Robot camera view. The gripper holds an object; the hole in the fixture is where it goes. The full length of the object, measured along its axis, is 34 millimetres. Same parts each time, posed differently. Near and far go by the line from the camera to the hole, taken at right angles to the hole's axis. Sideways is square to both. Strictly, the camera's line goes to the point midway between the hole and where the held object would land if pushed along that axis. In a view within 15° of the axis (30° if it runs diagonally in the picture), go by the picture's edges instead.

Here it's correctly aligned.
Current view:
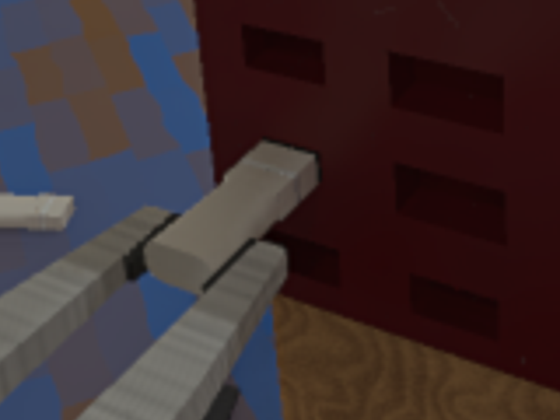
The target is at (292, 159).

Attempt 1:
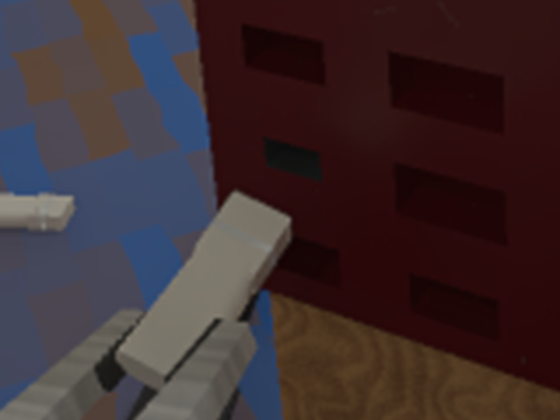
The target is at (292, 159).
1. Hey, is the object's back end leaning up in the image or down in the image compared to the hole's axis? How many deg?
Down, 10.6 degrees
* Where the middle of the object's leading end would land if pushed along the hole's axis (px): (301, 175)

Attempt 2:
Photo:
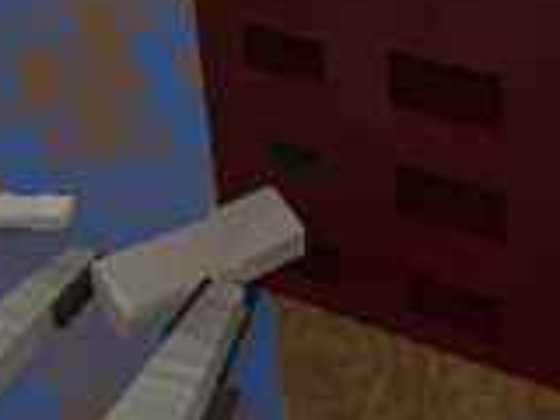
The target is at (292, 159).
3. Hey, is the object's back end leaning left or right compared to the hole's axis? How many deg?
Left, 19.6 degrees
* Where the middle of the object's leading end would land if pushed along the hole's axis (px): (326, 179)

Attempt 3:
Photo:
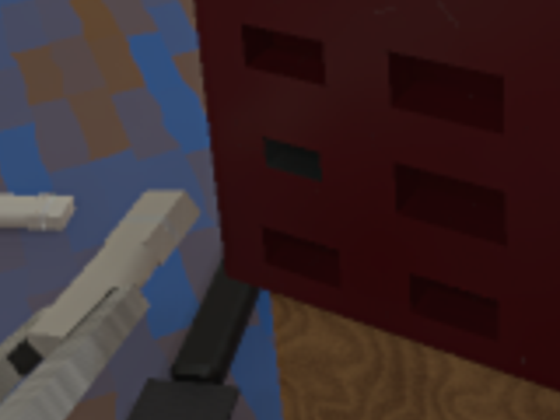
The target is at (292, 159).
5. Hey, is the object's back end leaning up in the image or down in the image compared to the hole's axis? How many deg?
Down, 9.6 degrees
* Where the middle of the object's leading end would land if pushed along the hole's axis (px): (212, 167)
